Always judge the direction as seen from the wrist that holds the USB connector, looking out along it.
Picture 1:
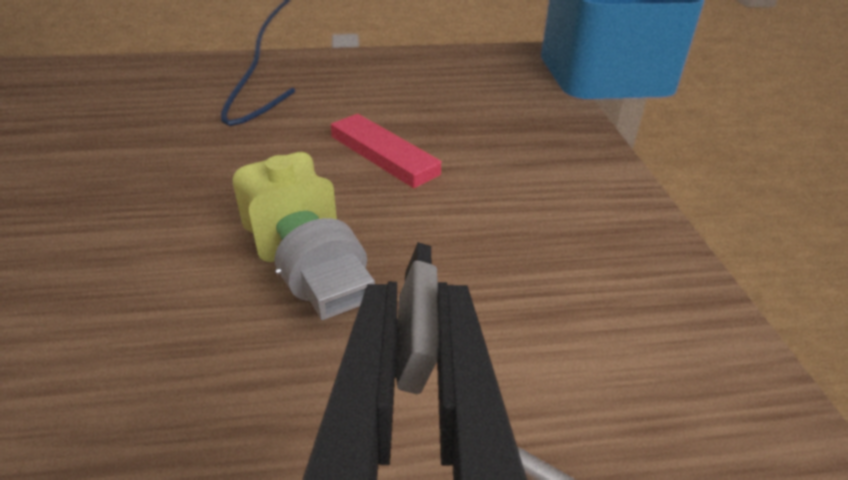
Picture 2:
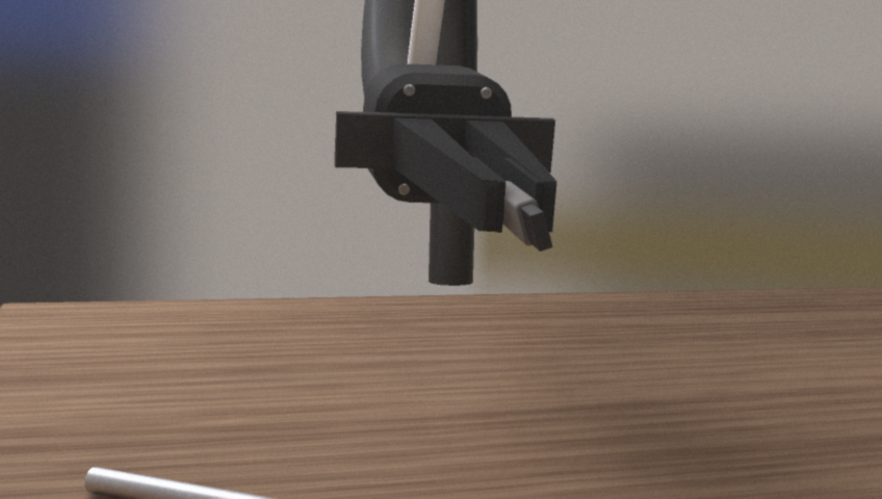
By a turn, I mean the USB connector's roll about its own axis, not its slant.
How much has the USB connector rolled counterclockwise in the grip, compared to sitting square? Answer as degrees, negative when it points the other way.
-19.0
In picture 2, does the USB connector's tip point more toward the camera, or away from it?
Toward
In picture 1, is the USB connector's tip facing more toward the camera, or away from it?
Away
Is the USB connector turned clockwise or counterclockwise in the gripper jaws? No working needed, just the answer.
Clockwise
